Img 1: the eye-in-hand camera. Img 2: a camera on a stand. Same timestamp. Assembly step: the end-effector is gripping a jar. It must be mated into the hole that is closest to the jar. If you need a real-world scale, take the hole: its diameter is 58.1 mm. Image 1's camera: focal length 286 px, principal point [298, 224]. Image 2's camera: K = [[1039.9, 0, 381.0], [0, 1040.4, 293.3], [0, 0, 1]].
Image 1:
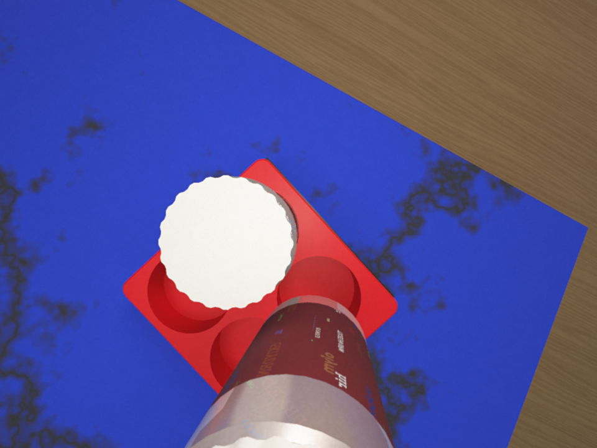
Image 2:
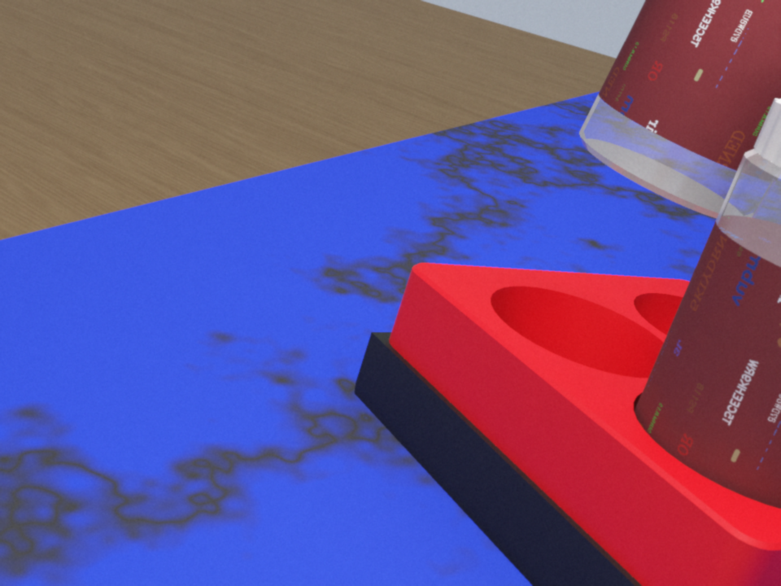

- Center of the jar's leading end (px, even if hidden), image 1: [311, 347]
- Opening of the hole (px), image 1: [318, 297]
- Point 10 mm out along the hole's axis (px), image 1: [320, 302]
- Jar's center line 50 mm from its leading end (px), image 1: [301, 412]
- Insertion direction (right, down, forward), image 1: [0.00, -0.04, 1.00]
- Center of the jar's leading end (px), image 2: [662, 179]
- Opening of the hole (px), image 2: [583, 329]
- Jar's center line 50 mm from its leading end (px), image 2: [751, 17]
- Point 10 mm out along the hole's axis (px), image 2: [594, 299]
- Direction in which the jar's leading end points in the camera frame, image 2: [-0.39, 0.85, 0.37]
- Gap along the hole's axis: 47.8 mm
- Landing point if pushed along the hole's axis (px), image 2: [604, 323]
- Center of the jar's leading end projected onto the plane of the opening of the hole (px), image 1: [308, 314]

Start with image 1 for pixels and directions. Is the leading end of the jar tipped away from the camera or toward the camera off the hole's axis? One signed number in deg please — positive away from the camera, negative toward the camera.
2

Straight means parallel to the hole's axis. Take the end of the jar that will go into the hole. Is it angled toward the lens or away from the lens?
Away from the lens

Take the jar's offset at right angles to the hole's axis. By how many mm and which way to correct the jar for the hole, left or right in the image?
8.7 mm right

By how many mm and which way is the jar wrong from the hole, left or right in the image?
8.7 mm left

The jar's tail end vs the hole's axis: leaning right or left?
Left

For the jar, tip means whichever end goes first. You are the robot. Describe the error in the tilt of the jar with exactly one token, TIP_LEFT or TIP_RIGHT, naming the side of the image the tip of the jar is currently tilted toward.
TIP_RIGHT

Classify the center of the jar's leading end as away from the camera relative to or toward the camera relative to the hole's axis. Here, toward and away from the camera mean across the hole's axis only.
Away

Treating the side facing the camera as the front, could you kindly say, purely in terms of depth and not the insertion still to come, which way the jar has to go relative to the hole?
Toward the front

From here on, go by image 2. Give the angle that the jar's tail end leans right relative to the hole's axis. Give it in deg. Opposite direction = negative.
7

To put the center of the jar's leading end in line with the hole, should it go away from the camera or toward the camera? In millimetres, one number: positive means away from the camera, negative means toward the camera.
-12.4
